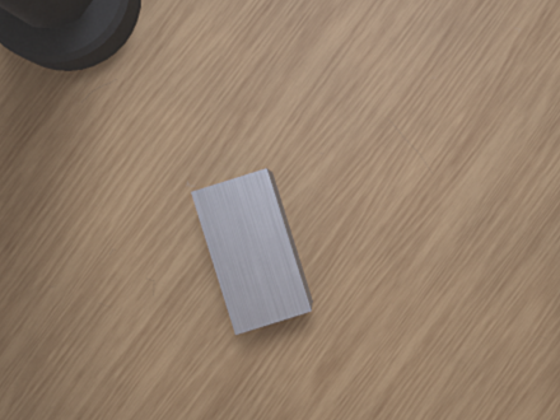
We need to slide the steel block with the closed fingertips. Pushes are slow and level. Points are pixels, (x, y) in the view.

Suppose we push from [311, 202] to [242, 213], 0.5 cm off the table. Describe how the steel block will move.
It slides, and turns counterclockwise by about 40° (seen from above).
